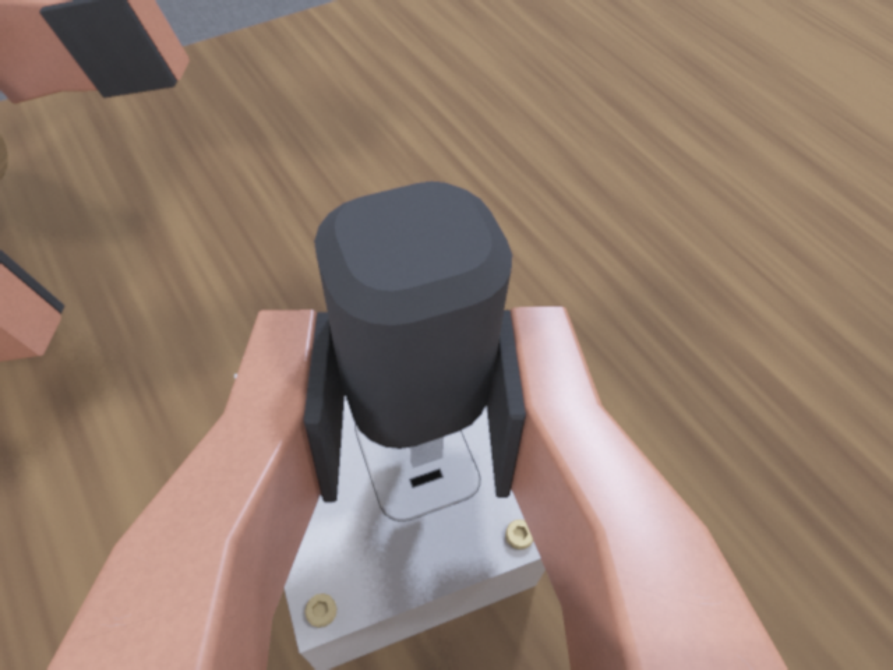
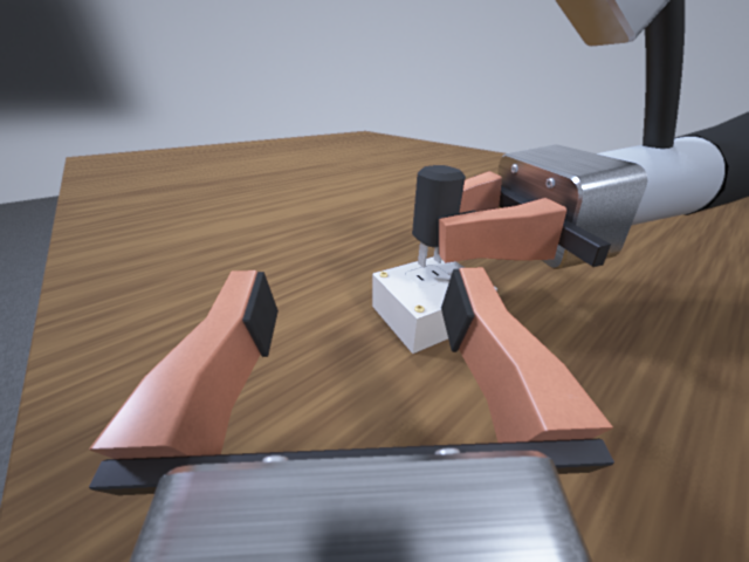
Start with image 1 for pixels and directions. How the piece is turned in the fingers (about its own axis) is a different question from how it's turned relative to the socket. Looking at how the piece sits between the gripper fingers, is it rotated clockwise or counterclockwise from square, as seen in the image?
Counterclockwise
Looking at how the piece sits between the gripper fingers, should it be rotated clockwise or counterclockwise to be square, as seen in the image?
Clockwise
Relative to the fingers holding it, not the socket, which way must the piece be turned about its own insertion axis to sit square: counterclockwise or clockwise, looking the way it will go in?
Clockwise
